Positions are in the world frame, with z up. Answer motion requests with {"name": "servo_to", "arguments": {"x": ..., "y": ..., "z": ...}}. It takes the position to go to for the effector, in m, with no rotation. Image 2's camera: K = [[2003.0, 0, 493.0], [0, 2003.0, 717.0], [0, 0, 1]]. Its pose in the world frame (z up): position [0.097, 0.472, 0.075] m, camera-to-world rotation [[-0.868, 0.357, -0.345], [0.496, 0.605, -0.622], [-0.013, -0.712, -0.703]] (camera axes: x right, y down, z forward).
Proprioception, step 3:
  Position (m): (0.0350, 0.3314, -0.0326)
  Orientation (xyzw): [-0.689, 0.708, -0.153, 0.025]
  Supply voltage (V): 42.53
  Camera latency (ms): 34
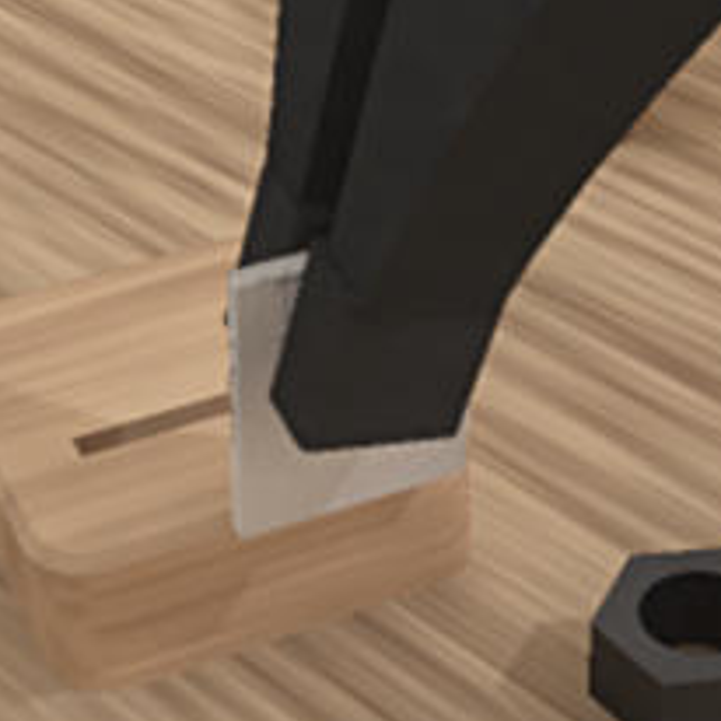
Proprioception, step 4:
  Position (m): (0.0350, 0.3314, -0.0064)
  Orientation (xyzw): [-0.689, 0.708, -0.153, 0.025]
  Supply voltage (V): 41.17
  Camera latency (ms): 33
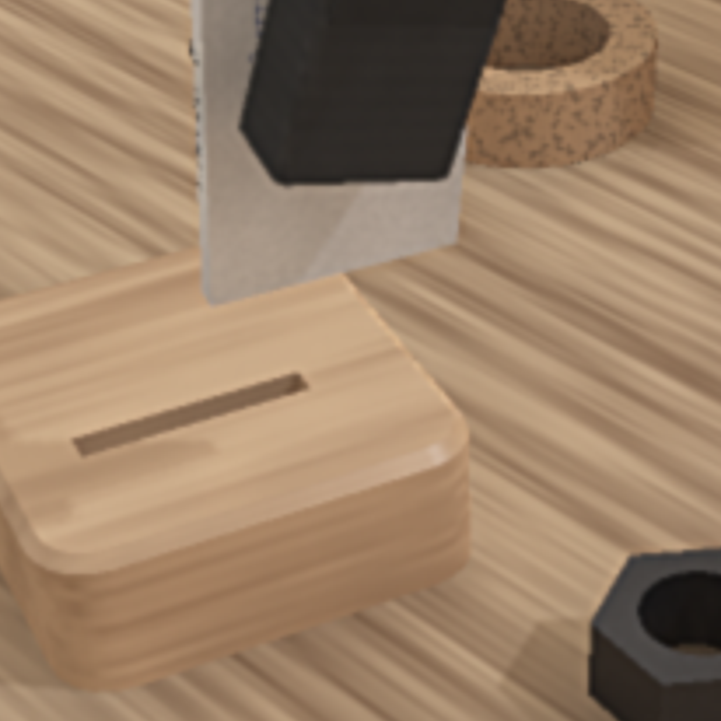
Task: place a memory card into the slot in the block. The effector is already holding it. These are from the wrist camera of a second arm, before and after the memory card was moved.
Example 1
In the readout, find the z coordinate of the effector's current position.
-0.0064 m

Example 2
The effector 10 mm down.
{"name": "servo_to", "arguments": {"x": 0.0350, "y": 0.3314, "z": -0.0164}}
